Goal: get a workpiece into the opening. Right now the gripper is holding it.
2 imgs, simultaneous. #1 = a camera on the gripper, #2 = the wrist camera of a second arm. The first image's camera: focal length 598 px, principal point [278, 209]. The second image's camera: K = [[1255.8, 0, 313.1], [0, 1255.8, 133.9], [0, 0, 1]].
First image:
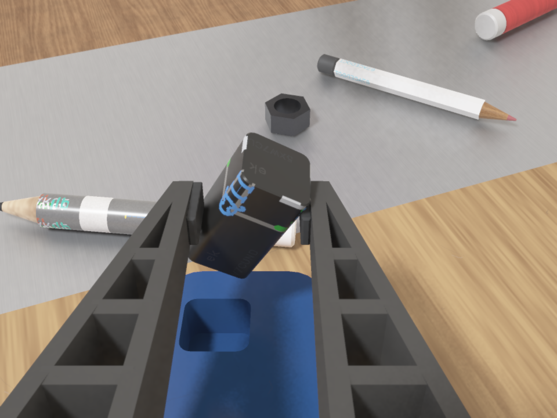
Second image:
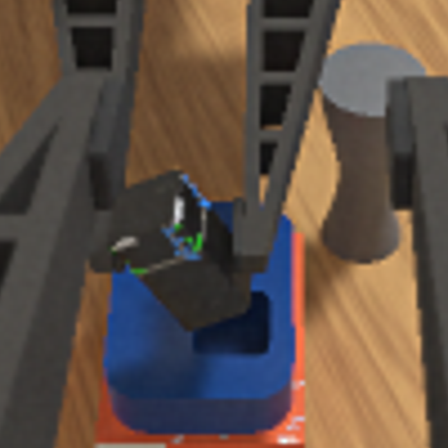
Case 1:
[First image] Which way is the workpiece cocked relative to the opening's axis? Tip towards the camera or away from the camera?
away
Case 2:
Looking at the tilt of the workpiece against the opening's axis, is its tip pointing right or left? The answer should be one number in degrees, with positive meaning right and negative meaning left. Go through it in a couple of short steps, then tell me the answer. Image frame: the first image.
Tip at [220, 244]
20 mm back along its center line: [257, 195]
If it were straight, that would be at [214, 177]
The difference has a component of 40.8 px right
At about 4.48 px/mm, that's 40.8 / 4.48 = 9.1 mm
Its rear end leans asin(9.1 / 20) = 27° that way, so its tip points left
Final answer: -27
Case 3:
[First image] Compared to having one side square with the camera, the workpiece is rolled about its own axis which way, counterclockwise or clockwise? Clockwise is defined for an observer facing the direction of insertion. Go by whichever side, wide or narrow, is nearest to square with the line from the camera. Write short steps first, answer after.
Across its tip, its midline runs from [189, 233] to [249, 255]
Square to the camera, that would run from [193, 224] to [246, 264]
So it's rolled about 22° counterclockwise
Final answer: counterclockwise
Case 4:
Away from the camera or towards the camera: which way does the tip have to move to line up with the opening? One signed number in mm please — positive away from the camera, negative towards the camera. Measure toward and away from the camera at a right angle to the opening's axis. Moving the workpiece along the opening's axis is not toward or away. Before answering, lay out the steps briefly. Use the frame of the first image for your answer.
The first image: tip at [220, 244], opening at [215, 323]
The second image: tip at [219, 294], opening at [231, 322]
Let g be the gap along the axis, d the offset away from the first image's camera, and s the offset to the right in the first image
s ≈ 2.8 mm
In the first image it looks 18.8 mm out along the axis: 0.66 g + 0.75 d - 0.01 s = 18.8
In the second image it looks 6.2 mm out along the axis: 0.52 g - 0.85 d - 0.07 s = 6.2
Solving: g = 21.9 mm, d = 5.9 mm
Final answer: -5.9
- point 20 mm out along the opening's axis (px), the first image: [210, 267]
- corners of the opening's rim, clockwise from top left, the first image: [185, 298], [251, 298], [248, 351], [177, 351]
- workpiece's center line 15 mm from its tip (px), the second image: [182, 251]
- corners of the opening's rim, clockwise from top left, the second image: [194, 290], [270, 290], [269, 356], [191, 356]
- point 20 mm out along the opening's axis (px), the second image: [229, 274]
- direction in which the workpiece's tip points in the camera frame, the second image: [0.46, 0.67, 0.59]
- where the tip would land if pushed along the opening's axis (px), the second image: [222, 346]
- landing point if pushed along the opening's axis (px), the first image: [225, 306]
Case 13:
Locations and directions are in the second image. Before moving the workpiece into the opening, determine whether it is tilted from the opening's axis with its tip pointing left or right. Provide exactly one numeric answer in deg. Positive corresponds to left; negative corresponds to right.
-28
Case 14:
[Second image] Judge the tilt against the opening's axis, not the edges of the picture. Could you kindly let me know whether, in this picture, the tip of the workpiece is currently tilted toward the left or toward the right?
The tip is tilted toward the right.
